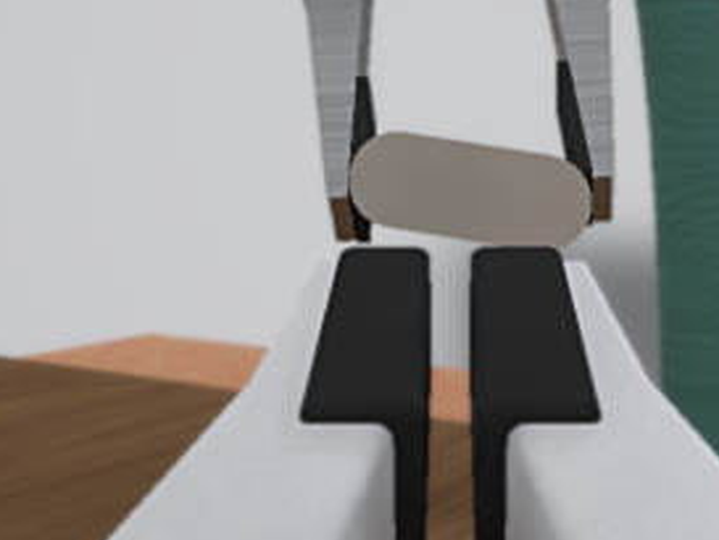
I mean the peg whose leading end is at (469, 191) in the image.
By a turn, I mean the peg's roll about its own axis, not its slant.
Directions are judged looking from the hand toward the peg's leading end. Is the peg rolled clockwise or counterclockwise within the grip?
counterclockwise

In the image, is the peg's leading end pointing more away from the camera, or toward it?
toward

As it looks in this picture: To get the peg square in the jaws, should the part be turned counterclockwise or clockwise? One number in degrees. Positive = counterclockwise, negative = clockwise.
13.4
